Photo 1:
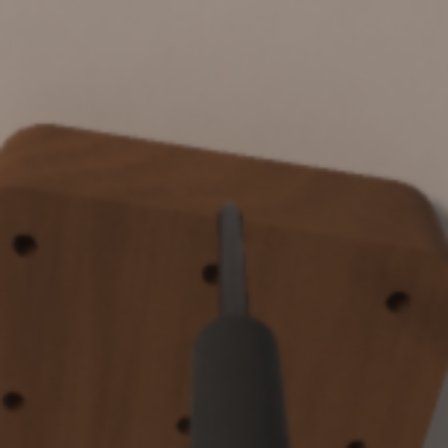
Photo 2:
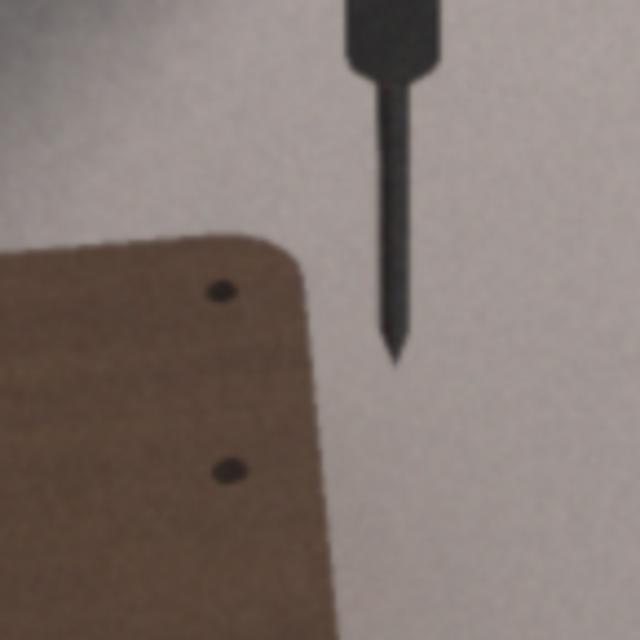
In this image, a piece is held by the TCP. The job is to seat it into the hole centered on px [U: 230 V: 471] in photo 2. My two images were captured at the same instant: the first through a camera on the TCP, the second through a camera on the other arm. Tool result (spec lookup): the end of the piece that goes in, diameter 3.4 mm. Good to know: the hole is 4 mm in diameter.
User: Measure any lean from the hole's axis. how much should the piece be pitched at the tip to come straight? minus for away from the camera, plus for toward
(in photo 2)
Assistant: +2°
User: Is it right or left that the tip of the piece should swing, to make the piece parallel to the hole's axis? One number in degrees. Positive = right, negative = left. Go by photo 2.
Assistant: 1
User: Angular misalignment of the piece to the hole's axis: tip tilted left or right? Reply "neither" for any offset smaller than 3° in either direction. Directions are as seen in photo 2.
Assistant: neither
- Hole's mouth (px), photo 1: [214, 274]
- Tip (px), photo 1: [229, 202]
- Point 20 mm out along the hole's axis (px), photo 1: [209, 341]
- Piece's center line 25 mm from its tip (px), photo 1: [232, 287]
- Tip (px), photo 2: [395, 364]
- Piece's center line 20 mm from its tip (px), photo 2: [394, 215]
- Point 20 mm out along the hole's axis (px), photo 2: [215, 327]
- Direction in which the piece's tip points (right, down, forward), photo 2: [-0.05, 0.80, 0.60]
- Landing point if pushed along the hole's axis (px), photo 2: [398, 451]
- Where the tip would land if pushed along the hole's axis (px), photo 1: [230, 168]
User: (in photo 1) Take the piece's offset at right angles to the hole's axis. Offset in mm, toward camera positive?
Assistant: 17.9 mm
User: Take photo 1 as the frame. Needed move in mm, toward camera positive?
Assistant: -17.9 mm
